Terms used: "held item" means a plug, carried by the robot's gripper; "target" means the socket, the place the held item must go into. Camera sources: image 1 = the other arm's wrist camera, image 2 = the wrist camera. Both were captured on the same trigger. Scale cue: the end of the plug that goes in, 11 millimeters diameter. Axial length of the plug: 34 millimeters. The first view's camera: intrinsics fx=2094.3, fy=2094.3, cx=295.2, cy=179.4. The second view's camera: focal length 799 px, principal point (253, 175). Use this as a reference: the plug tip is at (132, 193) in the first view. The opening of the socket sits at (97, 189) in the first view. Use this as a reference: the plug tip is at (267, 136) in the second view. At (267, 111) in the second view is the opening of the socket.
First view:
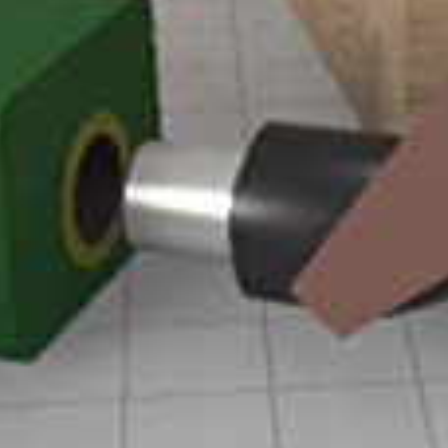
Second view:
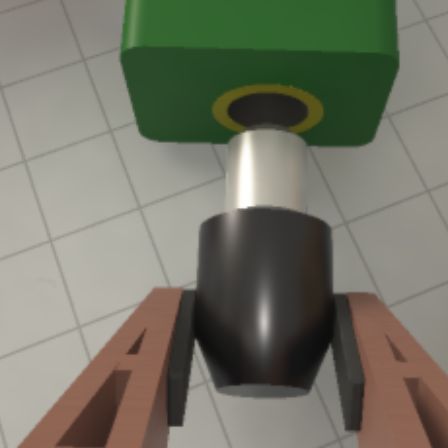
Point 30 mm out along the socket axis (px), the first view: (384, 225)
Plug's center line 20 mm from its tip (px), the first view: (323, 217)
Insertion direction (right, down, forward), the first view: [-0.94, -0.11, 0.33]
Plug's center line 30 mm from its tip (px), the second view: (263, 354)
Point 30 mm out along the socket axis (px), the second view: (263, 324)
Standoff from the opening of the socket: 4 mm
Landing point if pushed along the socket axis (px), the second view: (267, 111)
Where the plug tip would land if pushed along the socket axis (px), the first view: (97, 188)
